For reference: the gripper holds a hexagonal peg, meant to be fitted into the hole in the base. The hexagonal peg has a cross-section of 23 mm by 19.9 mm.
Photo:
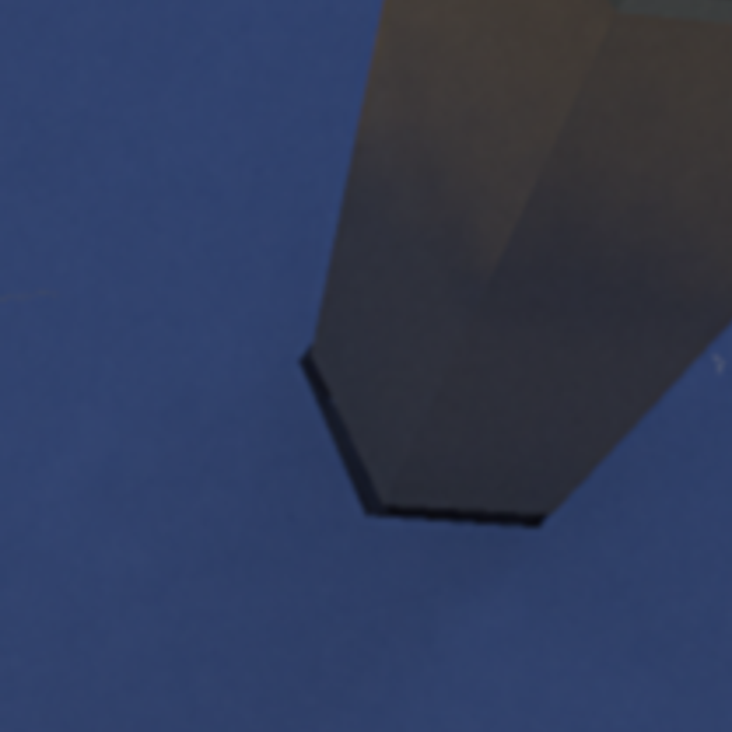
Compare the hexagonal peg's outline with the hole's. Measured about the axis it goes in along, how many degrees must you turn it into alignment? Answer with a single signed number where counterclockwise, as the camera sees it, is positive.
-2 degrees
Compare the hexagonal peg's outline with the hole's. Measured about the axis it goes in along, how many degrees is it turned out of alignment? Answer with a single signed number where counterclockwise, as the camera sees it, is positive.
+2 degrees
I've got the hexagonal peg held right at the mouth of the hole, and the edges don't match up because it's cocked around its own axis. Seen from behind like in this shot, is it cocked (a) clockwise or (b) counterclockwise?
b
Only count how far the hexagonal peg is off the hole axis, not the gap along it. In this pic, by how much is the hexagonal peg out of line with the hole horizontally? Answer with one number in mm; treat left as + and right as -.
-1.0 mm
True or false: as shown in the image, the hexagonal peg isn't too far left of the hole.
True
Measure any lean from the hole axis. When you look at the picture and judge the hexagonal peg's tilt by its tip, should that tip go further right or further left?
The tip should go further right.
